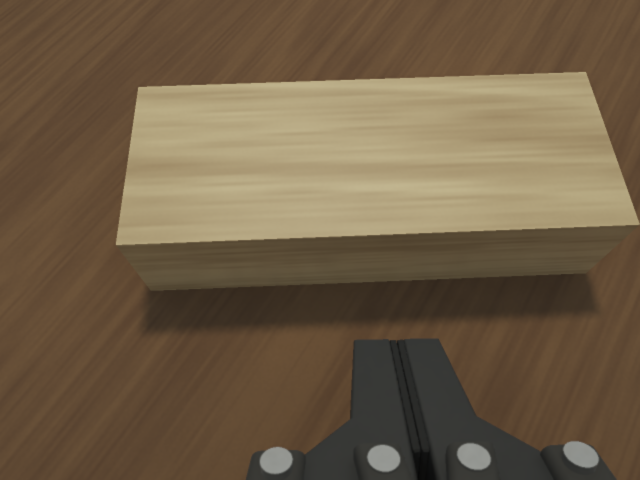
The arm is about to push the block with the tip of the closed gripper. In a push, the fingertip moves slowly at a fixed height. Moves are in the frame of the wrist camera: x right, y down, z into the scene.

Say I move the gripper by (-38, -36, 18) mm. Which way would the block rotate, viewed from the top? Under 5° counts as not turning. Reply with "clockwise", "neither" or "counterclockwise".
clockwise
